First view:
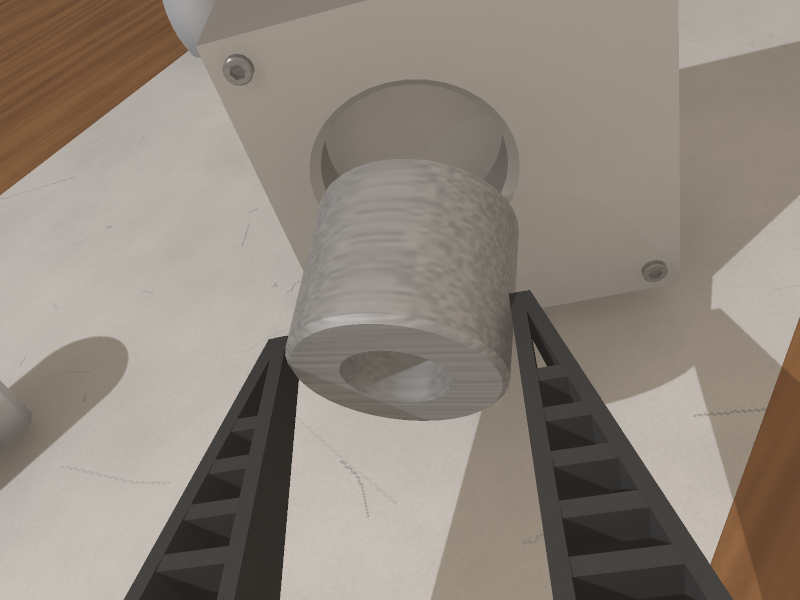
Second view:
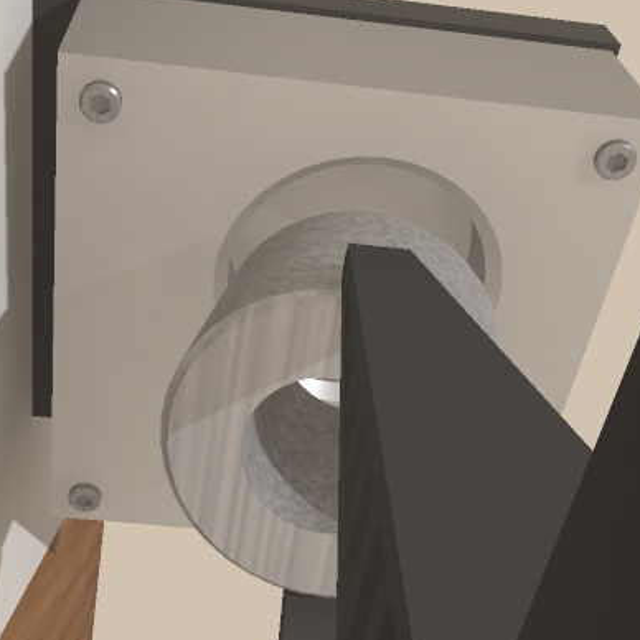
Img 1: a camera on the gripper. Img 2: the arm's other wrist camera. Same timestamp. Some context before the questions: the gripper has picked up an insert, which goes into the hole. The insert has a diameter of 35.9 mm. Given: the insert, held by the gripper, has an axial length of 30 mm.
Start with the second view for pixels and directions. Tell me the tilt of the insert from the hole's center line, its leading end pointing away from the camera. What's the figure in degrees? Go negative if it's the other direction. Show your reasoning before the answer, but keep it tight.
Leading end at [354, 346]
20 mm back along its center line: [338, 415]
If it were straight, that would be at [369, 448]
The difference has a component of 32.8 px closer to the camera
At about 6.85 px/mm, that's 32.8 / 6.85 = 4.8 mm
Its rear end leans asin(4.8 / 20) = 14° that way, so its leading end points farther from the camera
Final answer: 14
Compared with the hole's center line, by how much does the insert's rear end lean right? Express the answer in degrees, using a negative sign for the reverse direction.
-8
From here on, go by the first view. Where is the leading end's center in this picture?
[417, 227]
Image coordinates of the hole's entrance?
[414, 176]
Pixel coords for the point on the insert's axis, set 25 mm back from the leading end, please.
[399, 350]
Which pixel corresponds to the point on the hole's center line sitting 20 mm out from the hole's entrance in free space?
[416, 242]
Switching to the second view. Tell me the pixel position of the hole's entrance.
[357, 288]
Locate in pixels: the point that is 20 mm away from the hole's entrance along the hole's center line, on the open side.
[370, 374]
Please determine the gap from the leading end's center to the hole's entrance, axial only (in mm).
14.1 mm
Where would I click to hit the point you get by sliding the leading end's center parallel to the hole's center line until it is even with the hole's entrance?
[346, 287]
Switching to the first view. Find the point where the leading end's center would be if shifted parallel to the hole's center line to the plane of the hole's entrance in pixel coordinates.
[416, 182]
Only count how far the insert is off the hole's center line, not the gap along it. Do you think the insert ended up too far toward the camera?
No
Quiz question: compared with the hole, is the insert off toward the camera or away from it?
Away from it
